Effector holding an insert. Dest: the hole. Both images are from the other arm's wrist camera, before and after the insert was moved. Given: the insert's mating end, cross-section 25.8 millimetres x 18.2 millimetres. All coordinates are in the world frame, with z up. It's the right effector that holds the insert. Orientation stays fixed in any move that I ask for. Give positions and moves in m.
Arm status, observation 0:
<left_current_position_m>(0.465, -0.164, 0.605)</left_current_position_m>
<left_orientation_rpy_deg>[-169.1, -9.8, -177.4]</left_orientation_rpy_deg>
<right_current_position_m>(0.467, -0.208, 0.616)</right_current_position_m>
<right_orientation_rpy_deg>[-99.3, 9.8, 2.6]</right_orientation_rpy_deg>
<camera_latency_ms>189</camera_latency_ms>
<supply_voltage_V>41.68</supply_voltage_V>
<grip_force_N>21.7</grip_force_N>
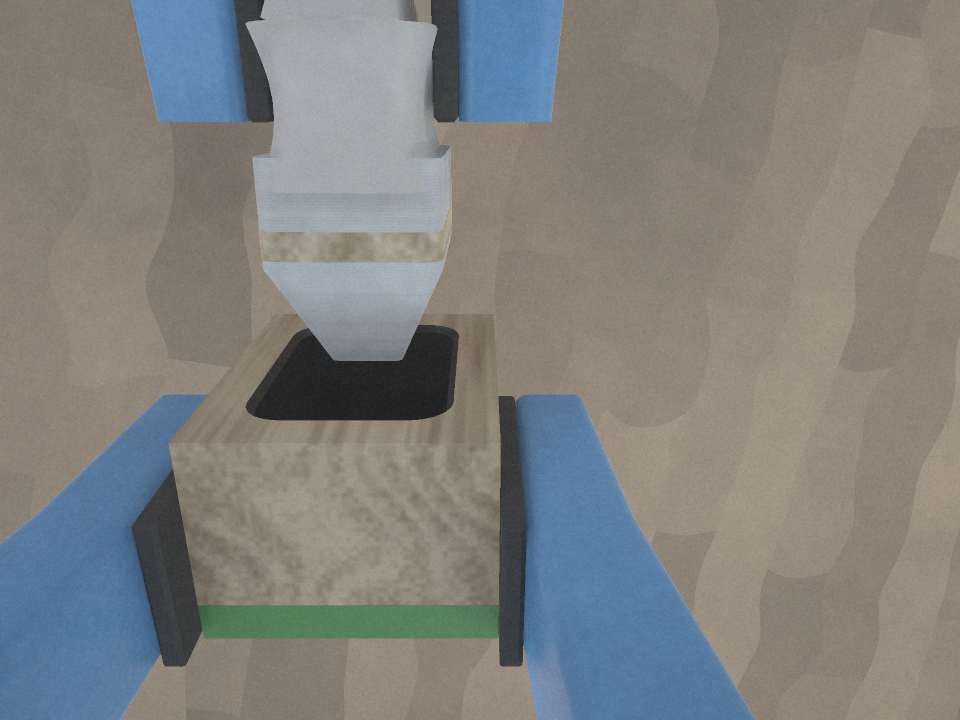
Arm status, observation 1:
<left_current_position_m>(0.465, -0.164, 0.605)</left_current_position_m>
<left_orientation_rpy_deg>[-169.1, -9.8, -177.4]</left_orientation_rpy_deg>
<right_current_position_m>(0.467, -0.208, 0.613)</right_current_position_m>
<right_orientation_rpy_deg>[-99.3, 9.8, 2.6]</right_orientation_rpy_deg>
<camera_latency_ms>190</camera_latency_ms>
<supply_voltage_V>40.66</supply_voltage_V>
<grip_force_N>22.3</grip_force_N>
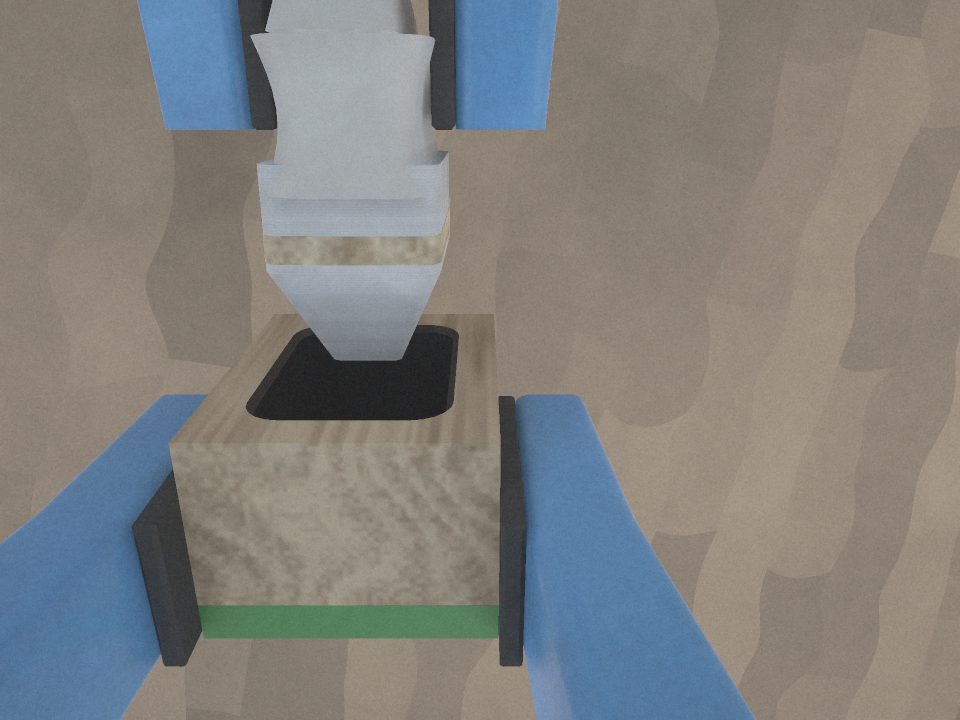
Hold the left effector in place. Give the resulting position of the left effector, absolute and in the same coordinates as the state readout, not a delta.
(0.465, -0.164, 0.605)
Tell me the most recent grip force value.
22.3 N
